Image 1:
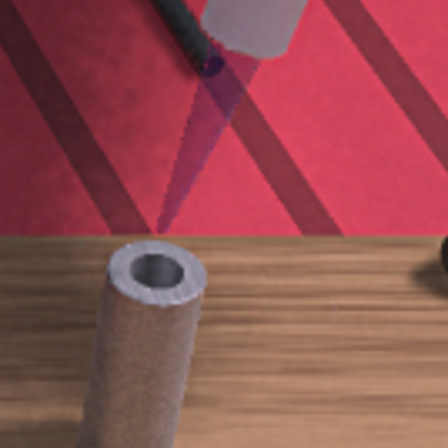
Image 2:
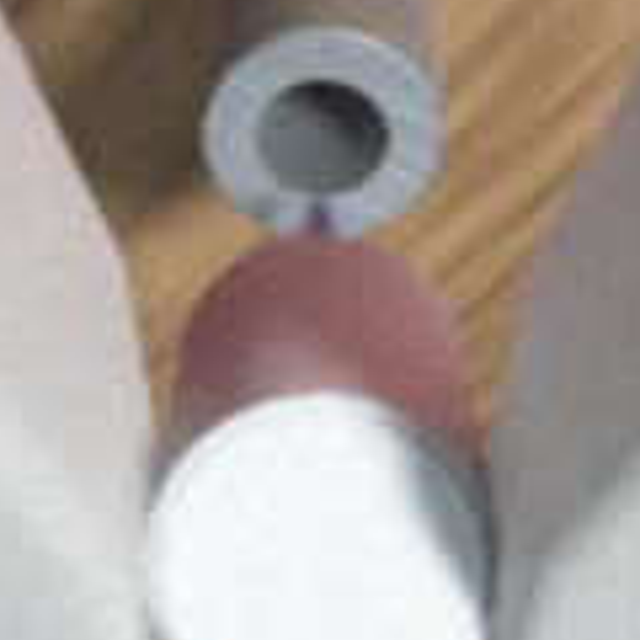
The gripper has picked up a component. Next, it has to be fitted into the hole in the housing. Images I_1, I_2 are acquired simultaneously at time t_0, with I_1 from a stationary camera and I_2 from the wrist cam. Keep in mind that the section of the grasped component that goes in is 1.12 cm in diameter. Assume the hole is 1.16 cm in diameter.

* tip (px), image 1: (161, 231)
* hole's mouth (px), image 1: (156, 271)
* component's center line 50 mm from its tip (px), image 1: (251, 16)
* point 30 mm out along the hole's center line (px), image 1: (177, 158)
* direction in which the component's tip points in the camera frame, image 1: [-0.24, 0.80, 0.54]
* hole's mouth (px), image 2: (321, 138)
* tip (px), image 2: (316, 212)
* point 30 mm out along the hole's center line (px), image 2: (316, 333)
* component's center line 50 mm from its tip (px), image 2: (319, 390)
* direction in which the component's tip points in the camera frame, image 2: [-0.08, -0.39, 0.92]
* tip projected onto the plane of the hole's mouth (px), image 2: (318, 146)
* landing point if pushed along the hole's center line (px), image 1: (153, 272)
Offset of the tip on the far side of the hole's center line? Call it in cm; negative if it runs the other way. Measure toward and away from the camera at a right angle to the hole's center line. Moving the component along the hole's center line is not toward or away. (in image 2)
0.08
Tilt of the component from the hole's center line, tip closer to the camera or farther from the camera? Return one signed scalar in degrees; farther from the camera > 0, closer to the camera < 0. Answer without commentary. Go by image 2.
18
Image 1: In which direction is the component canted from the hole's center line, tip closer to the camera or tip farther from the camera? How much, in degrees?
closer, 15°
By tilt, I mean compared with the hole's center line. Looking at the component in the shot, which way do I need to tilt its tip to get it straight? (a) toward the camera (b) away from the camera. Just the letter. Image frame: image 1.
b
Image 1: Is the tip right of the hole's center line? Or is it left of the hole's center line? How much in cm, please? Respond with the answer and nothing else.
left, 0.06 cm
